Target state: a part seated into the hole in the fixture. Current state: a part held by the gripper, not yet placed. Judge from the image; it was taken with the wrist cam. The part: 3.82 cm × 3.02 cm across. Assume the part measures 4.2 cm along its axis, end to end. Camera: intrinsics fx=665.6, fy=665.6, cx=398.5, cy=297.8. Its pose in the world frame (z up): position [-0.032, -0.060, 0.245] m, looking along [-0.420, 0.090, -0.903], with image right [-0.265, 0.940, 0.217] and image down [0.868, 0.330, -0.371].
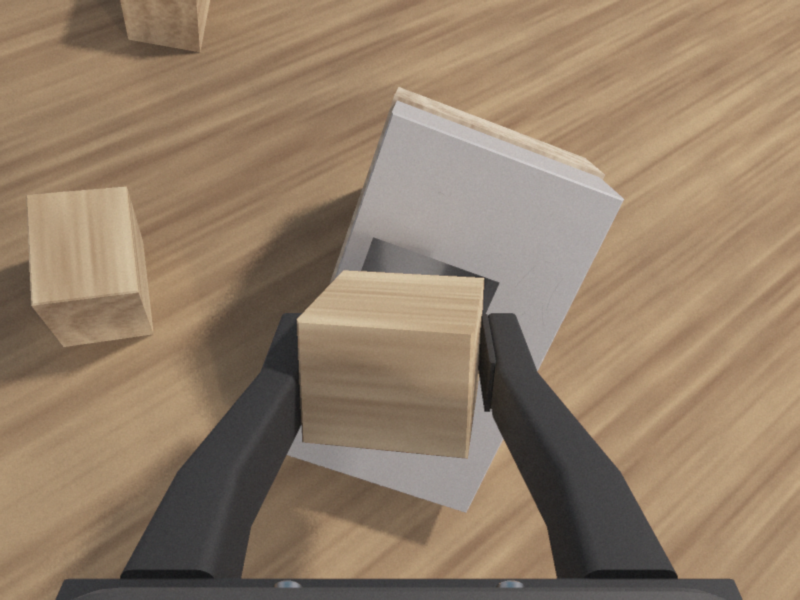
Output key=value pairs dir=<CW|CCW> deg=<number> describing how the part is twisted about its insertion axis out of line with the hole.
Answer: dir=CCW deg=20

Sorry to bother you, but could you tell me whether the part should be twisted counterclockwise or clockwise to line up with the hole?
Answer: Clockwise

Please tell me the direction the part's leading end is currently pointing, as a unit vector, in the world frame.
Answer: [-0.70, 0.15, -0.70]

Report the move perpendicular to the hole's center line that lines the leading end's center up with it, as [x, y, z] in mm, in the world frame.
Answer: [-0.7, 1.3, 0.7]

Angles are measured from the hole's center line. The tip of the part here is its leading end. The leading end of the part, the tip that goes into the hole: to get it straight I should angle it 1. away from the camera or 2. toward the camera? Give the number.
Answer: 2

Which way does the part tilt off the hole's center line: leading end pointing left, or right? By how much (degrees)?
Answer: 8° right

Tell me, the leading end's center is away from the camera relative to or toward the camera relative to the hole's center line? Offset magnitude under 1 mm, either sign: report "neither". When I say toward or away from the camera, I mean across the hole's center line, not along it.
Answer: neither
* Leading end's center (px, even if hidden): [412, 326]
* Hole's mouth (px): [418, 306]
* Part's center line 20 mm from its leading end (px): [399, 353]

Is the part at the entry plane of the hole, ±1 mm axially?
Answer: No
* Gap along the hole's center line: 13.1 mm
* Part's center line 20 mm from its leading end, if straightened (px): [409, 359]
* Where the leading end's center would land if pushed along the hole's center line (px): [413, 307]
